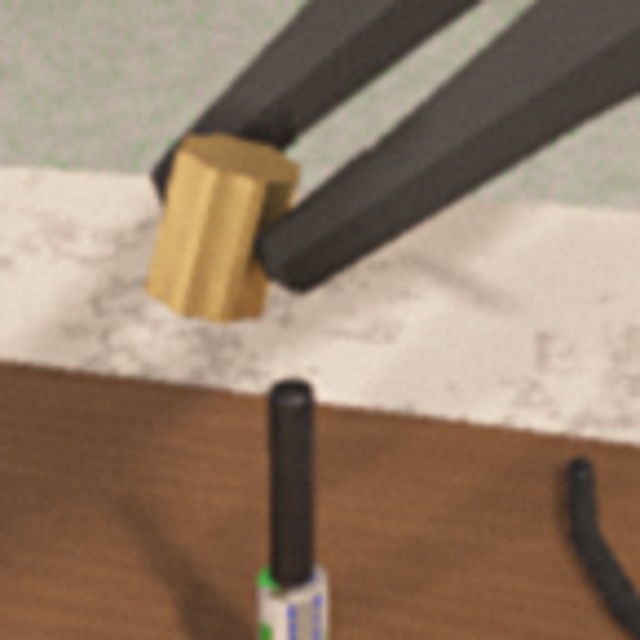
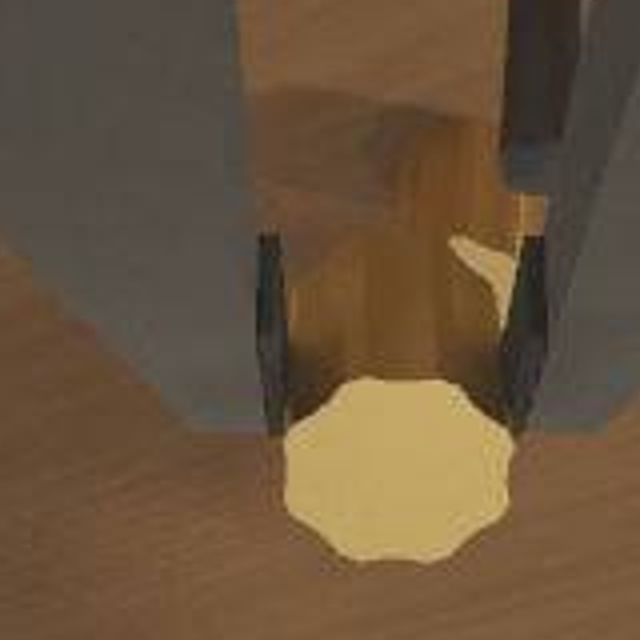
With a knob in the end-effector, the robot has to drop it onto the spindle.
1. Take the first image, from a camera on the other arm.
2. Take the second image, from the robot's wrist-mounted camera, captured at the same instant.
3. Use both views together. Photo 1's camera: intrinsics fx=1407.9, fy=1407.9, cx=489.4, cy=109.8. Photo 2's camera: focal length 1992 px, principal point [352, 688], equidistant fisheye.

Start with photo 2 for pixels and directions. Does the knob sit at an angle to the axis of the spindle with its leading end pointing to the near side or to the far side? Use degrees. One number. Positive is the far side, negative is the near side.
15
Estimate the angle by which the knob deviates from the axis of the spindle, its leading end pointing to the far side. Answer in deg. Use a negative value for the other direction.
15
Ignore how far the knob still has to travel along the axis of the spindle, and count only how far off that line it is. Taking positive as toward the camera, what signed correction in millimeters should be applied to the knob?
+7.0 mm
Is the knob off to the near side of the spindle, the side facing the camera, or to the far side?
far
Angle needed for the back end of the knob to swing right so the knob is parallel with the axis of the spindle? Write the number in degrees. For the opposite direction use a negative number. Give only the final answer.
-5
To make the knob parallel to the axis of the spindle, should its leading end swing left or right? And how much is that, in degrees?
Right, 5 deg
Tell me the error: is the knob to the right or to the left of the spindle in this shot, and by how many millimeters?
To the left, 11.9 millimeters
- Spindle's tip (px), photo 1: [291, 387]
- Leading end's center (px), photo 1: [205, 297]
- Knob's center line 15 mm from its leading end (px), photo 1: [228, 207]
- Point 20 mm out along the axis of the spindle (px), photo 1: [291, 272]
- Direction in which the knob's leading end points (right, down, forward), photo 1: [-0.28, 0.93, 0.23]
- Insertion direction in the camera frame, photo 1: [-0.05, 0.93, 0.36]
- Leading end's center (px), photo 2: [393, 319]
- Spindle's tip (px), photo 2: [537, 171]
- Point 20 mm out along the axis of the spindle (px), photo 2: [530, 329]
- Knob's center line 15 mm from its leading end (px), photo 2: [396, 415]
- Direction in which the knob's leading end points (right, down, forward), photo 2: [0.00, -0.68, 0.74]
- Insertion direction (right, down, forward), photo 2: [0.09, -0.84, 0.54]
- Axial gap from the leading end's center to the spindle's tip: 13.7 mm
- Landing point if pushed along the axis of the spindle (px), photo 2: [404, 215]
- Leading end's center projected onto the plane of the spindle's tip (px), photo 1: [207, 374]
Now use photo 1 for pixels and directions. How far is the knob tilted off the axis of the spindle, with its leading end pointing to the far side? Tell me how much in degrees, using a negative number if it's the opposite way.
-5
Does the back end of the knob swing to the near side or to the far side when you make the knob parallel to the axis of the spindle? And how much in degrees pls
Near side, 5 deg
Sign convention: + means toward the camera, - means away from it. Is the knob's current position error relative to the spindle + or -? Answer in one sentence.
The error is -.
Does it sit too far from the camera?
Yes.
